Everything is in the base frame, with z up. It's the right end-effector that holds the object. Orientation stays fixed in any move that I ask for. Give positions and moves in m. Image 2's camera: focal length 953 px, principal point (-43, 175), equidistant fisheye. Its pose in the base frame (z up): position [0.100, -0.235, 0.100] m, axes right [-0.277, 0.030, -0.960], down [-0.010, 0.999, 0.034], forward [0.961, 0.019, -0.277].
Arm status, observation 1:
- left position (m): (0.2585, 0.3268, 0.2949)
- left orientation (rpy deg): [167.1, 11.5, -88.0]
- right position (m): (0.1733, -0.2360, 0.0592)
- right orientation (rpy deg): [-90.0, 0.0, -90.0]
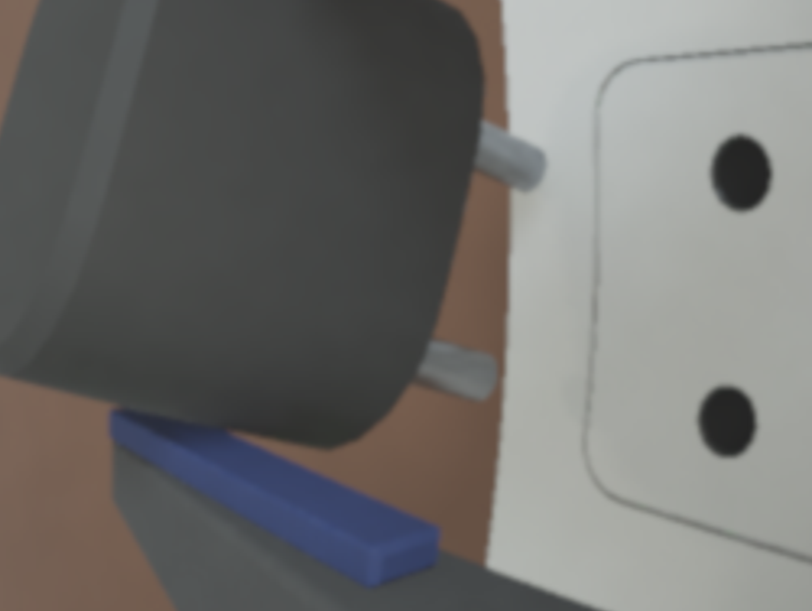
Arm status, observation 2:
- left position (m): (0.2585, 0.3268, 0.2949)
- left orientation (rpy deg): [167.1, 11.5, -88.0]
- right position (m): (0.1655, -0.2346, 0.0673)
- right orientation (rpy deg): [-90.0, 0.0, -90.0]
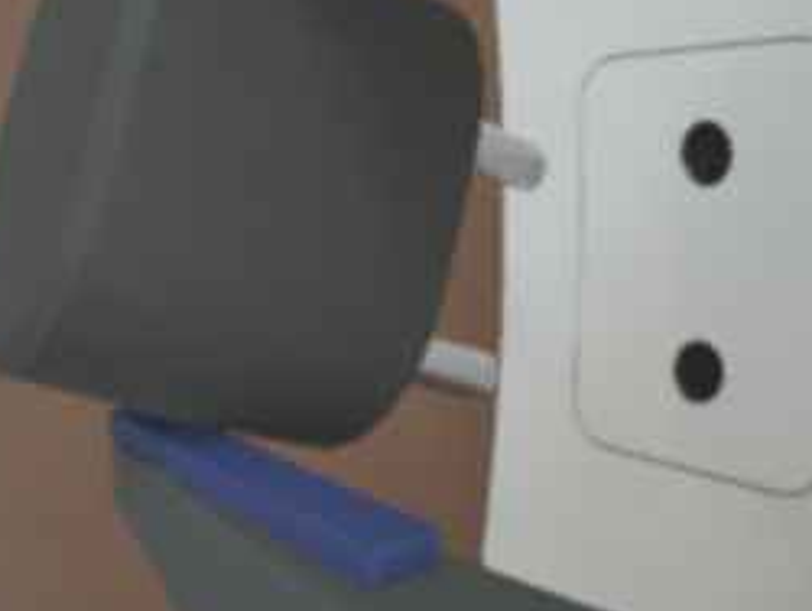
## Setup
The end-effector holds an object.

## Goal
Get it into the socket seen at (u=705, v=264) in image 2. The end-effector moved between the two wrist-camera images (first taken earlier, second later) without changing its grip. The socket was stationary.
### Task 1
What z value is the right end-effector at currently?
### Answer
0.0673 m
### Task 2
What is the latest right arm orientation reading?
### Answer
[-90.0, 0.0, -90.0]
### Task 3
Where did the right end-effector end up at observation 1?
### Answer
(0.1733, -0.2360, 0.0592)
